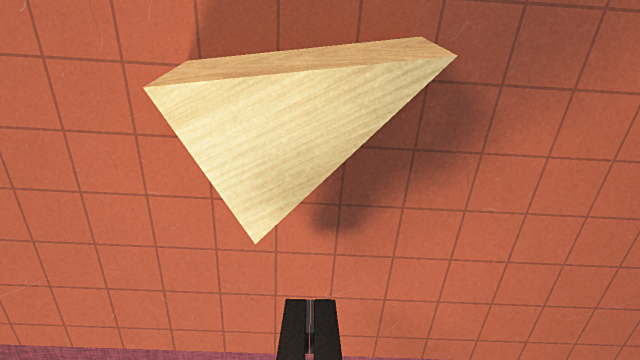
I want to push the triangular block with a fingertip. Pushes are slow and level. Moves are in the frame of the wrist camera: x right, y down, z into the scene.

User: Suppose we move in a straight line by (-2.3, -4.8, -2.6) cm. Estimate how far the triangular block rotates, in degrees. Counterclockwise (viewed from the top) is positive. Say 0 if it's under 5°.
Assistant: -22

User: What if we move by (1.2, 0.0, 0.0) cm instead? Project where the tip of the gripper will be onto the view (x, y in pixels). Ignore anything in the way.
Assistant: (340, 310)

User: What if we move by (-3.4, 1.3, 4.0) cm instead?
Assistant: (246, 308)
